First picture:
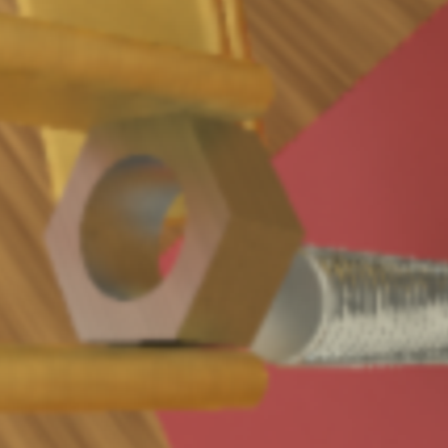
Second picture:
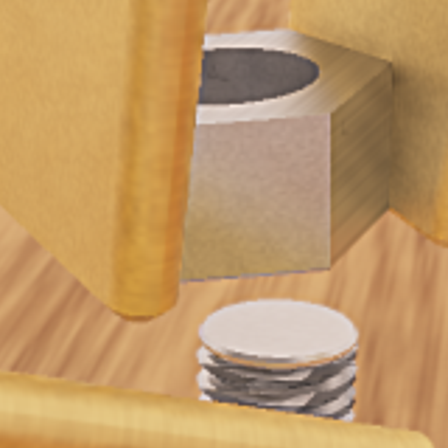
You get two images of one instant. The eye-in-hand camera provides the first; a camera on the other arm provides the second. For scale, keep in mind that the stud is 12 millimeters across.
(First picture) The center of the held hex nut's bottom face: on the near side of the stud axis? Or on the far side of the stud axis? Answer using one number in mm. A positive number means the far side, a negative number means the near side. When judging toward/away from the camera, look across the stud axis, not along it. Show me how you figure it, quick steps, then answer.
The first picture: leading end at (208, 243), stud at (278, 304)
The second picture: leading end at (228, 224), stud at (278, 327)
Let g be the gap along the axis, d the offset away from the first picture's camera, and s the offset downward in the first picture
s ≈ -5.1 mm
In the first picture it looks 6.6 mm out along the axis: 0.61 g + 0.79 d + 0.03 s = 6.6
In the second picture it looks 6.8 mm out along the axis: 0.93 g - 0.32 d + 0.19 s = 6.8
Solving: g = 8.9 mm, d = 1.7 mm
So: 1.7
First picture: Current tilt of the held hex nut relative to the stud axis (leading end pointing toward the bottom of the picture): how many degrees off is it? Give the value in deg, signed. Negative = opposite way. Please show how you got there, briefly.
Leading end at (208, 243)
10 mm back along its center line: (132, 227)
If it were straight, that would be at (131, 235)
The difference has a component of 7.6 px toward the top of the picture
At about 11.79 px/mm, that's 7.6 / 11.79 = 0.6 mm
Its rear end leans asin(0.6 / 10) = 3° that way, so its leading end points toward the bottom of the picture
So: 3
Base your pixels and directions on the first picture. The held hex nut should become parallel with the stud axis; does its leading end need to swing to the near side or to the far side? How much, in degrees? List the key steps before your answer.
If it were straight, the held hex nut would be seen about 41° from end-on
It's seen about 42° from end-on
Its rear end leans 42 - 41 = 1° to the far side, so its leading end points to the near side
So: Far side, 1°
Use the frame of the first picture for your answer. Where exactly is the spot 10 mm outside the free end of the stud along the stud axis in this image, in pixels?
(209, 300)
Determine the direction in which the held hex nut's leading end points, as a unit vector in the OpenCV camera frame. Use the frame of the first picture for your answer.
[0.73, 0.14, 0.67]
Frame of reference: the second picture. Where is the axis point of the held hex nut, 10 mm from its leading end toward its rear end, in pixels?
(223, 78)
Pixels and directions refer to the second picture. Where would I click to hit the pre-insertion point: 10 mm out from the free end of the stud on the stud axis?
(282, 192)
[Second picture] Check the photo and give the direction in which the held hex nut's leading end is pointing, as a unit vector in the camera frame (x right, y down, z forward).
[0.06, 0.85, 0.53]
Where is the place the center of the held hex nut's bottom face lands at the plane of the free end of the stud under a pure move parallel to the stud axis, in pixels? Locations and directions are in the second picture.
(227, 347)
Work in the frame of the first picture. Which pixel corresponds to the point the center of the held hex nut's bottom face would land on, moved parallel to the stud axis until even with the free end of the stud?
(269, 250)
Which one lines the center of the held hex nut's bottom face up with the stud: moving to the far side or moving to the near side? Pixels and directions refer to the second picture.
Far side
